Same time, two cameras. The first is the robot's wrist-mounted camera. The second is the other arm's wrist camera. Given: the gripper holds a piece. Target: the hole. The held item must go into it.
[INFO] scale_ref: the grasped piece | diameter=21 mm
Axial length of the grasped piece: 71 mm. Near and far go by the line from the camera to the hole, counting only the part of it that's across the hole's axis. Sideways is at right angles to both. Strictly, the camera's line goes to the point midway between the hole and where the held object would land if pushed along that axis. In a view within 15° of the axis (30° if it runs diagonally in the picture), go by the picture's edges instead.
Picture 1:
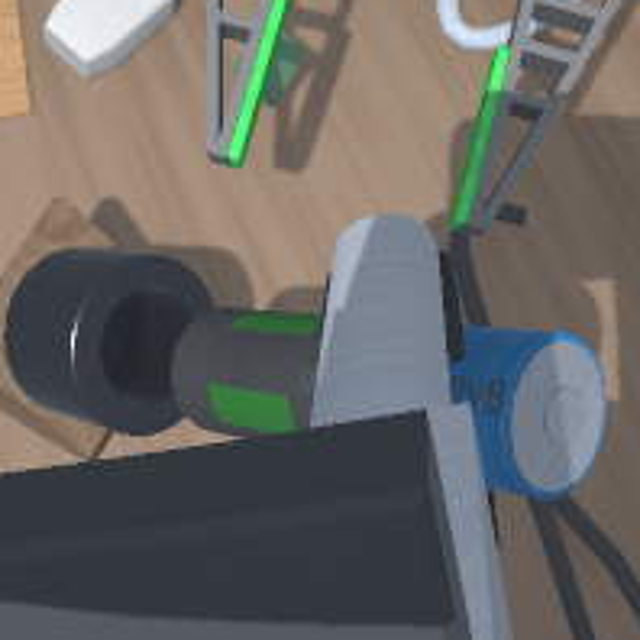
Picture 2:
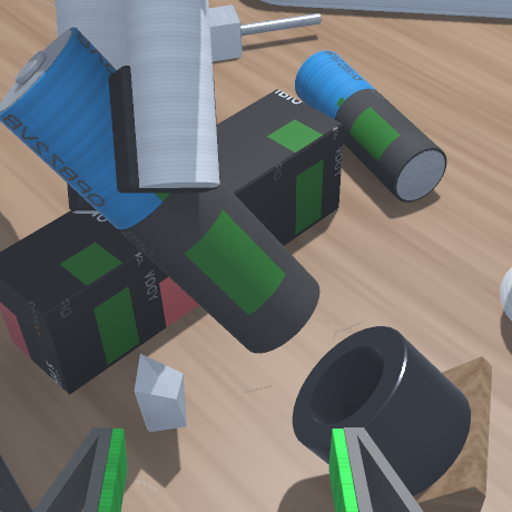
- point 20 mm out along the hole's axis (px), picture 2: (287, 333)
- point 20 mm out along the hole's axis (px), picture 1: (218, 360)

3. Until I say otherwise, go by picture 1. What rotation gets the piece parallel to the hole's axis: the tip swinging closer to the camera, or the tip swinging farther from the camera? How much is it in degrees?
closer, 4 deg

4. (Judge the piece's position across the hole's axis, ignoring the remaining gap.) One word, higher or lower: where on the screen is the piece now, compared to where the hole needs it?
lower

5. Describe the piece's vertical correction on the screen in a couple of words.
Move it up
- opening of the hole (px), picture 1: (149, 346)
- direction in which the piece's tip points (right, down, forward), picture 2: [0.65, 0.56, 0.51]

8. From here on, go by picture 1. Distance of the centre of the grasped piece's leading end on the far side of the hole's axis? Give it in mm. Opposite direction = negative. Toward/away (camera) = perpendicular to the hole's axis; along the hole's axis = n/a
-1.9
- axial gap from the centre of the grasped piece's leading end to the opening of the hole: 23.5 mm

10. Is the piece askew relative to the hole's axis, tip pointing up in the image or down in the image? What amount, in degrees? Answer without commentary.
down, 2 deg
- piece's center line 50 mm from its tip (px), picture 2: (116, 151)
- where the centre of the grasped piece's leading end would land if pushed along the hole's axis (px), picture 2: (351, 376)
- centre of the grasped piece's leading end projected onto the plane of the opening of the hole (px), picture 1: (140, 352)
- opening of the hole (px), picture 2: (345, 384)
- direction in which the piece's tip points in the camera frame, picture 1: [-0.61, 0.02, 0.79]
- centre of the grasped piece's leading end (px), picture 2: (282, 315)
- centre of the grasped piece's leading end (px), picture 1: (221, 369)
